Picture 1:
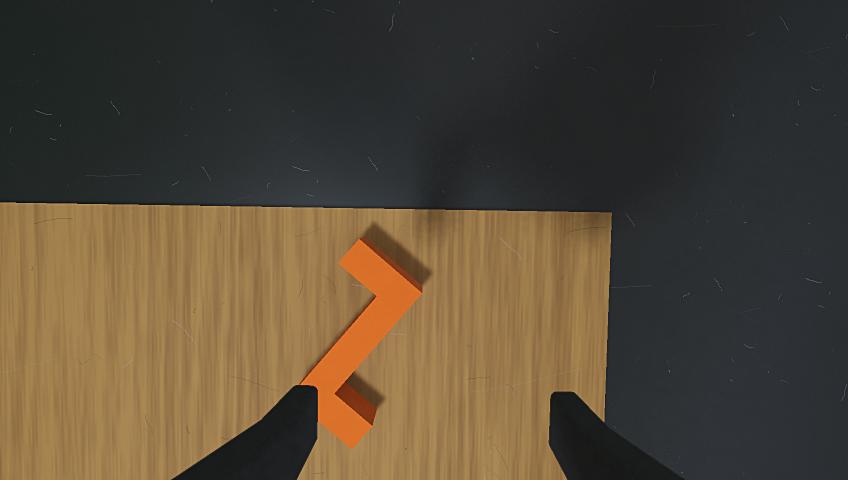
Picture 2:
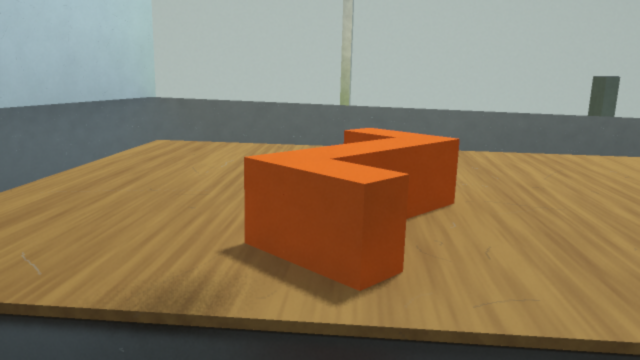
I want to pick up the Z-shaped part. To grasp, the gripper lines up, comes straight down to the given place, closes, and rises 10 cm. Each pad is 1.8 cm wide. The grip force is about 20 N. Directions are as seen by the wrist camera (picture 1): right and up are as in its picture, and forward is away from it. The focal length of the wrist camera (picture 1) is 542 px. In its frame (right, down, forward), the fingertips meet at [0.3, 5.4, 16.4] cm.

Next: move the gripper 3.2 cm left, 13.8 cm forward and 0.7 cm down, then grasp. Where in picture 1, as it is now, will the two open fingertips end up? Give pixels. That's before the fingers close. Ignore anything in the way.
[308, 348] and [433, 351]

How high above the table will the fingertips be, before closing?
2.3 cm

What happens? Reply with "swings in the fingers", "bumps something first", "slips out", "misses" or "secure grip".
secure grip
